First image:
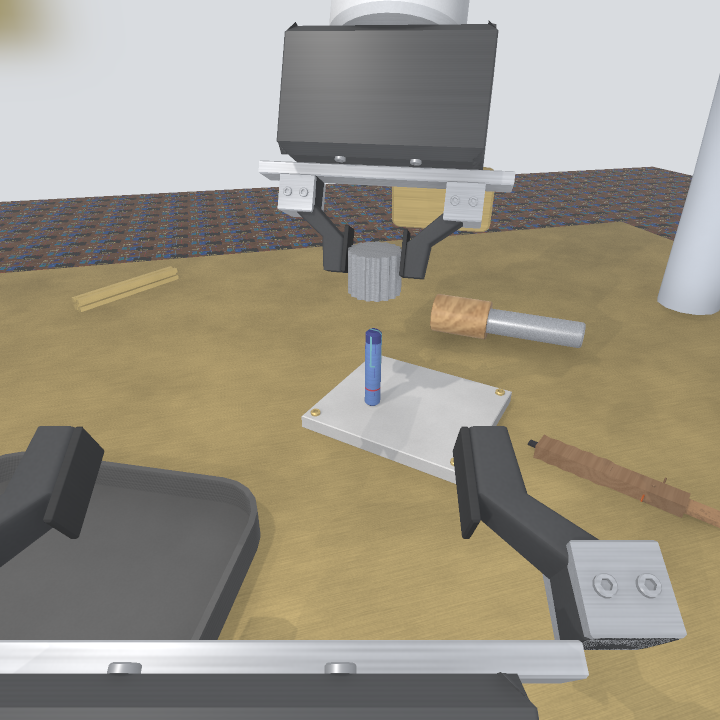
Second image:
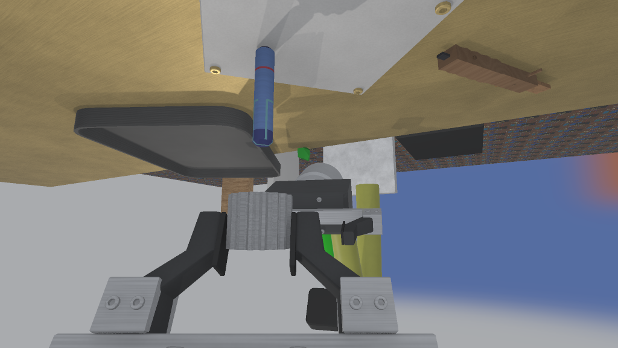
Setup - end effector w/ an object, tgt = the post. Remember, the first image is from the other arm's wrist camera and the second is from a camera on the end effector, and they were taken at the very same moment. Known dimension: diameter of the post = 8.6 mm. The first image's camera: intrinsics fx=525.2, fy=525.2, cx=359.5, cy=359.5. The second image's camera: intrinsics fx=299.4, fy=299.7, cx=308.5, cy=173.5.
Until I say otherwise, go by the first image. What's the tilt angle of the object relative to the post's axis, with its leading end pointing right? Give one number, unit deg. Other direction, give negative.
0
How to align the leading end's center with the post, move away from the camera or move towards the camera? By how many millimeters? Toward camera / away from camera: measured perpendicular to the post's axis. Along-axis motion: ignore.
0.0 mm
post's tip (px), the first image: (373, 330)
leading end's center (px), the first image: (374, 291)
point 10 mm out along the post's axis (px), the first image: (374, 312)
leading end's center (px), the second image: (261, 195)
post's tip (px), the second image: (262, 145)
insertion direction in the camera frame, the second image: [0.00, -0.98, 0.18]
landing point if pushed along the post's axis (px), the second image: (262, 145)
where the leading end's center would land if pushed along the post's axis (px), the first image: (373, 330)
